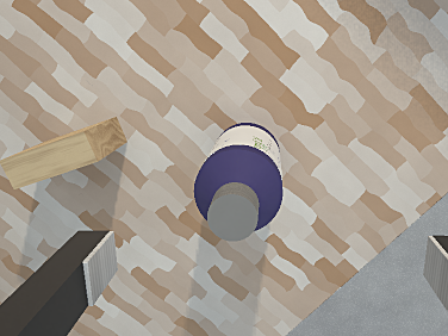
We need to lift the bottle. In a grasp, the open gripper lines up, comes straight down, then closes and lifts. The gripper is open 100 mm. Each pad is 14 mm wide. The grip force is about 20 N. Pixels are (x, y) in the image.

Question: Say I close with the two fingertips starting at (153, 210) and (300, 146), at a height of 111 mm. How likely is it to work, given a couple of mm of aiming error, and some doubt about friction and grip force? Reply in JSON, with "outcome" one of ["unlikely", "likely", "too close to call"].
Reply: {"outcome": "too close to call"}
